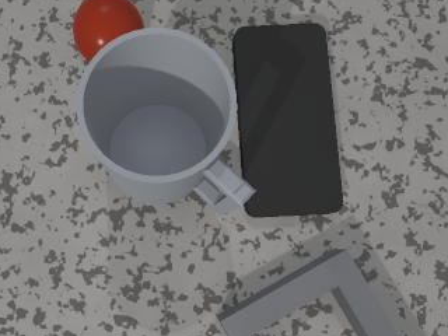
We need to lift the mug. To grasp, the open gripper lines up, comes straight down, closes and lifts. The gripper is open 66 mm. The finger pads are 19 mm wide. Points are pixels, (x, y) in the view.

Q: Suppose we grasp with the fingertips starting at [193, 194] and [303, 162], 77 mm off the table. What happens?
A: A finger hits the mug on the way in.
